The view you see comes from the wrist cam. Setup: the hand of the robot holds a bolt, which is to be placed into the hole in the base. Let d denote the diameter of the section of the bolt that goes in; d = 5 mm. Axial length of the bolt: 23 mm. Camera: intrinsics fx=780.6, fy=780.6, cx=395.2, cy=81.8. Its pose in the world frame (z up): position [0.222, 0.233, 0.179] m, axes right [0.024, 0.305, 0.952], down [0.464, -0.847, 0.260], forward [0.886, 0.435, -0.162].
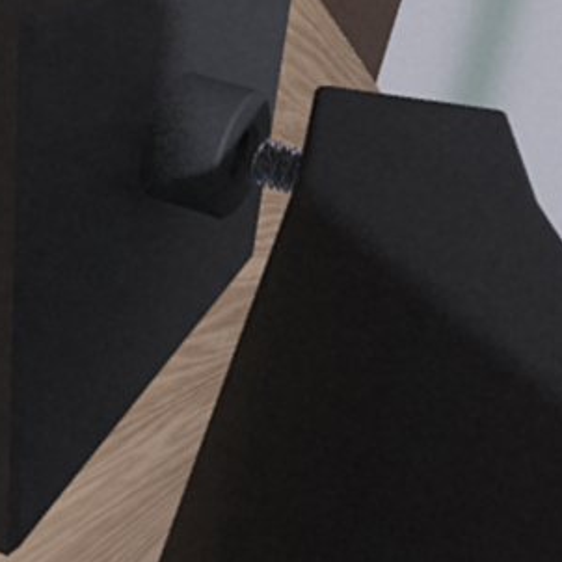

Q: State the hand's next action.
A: It's lined up and straight, so push it straight in.
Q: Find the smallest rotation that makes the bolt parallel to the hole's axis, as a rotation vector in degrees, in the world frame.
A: [0, 0, 0]
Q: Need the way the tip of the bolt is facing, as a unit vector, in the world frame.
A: [0.00, 0.00, -1.00]
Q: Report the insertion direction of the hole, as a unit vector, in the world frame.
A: [0.00, 0.00, -1.00]
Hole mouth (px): (244, 155)
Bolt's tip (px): (259, 160)
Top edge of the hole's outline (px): (252, 131)
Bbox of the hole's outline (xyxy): [233, 131, 255, 180]
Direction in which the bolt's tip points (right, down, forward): [-0.95, -0.26, 0.16]
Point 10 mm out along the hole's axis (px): (334, 182)
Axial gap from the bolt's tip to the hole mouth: 1.7 mm
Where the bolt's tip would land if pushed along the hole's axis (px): (244, 156)
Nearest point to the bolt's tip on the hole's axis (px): (260, 160)
